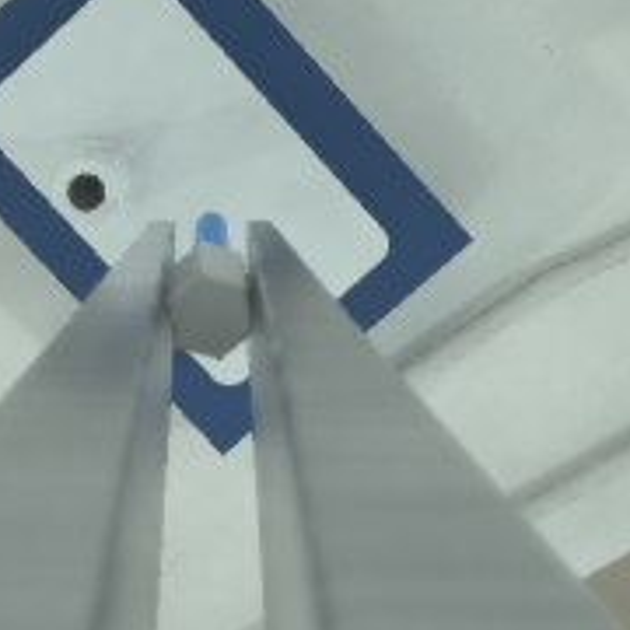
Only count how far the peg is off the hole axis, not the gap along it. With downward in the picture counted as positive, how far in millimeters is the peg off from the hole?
+5.4 mm

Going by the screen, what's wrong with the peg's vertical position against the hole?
It's low

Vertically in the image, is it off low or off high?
Low

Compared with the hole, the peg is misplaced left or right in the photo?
Right
